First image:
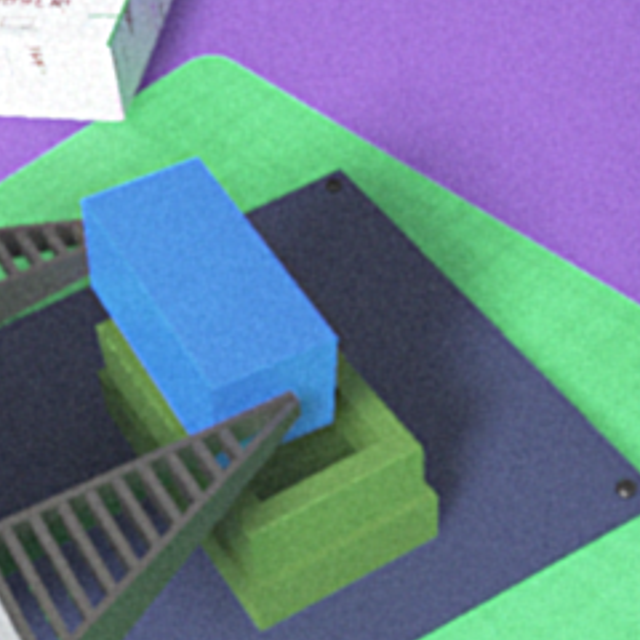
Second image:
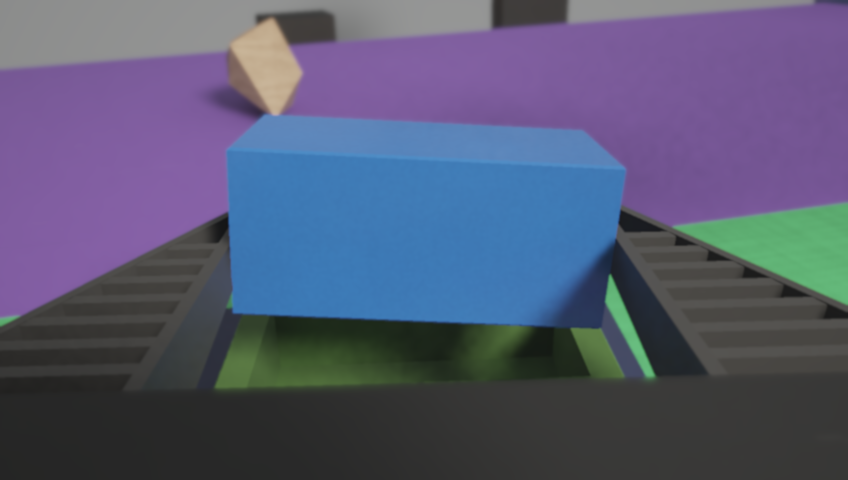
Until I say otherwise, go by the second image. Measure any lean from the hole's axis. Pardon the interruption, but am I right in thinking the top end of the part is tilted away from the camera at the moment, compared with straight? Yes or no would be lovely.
Yes
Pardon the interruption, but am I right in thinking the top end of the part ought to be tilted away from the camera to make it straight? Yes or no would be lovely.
No
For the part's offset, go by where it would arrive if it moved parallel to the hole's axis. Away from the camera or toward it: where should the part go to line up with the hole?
Away from it
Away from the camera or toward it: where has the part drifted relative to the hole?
Toward it
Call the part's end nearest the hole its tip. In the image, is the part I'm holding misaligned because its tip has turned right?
No
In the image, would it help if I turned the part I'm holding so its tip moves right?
Yes
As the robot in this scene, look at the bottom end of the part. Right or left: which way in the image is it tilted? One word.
left
